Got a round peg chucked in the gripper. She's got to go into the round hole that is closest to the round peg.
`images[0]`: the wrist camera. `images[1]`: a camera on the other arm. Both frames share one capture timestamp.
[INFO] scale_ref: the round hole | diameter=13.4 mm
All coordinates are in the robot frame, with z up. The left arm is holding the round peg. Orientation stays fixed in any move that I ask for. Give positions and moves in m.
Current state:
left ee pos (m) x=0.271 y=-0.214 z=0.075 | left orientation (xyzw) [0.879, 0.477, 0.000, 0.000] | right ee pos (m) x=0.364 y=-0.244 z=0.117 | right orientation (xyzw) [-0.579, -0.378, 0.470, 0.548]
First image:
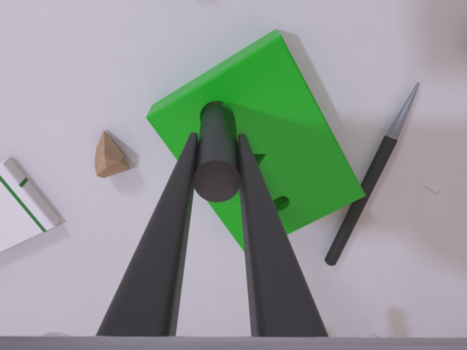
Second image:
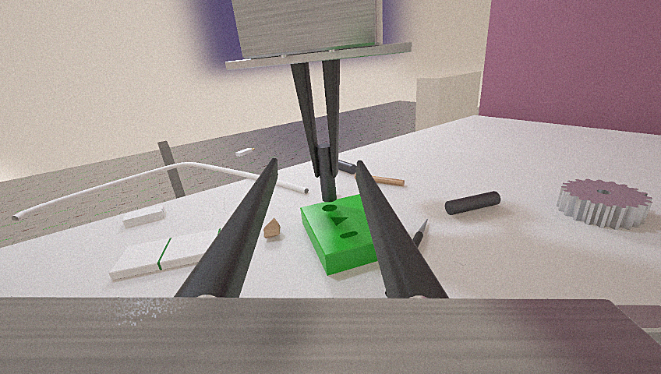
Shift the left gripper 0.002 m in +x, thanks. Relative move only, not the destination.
x=0.002 y=0.000 z=0.000
